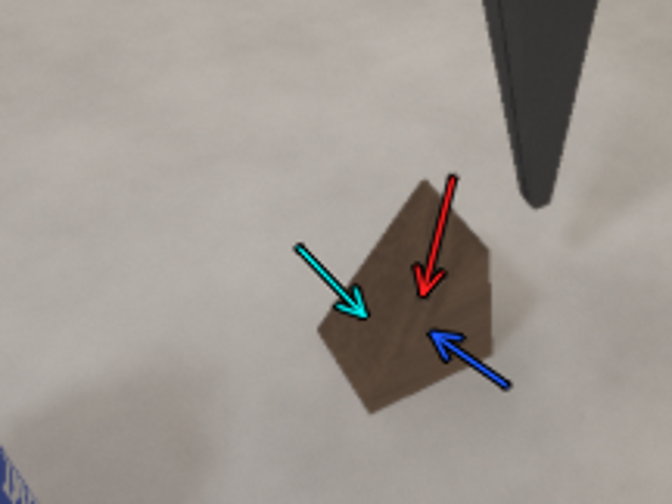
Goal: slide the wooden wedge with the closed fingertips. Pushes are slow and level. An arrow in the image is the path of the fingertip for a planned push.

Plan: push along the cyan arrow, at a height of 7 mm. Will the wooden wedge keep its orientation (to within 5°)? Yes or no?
No
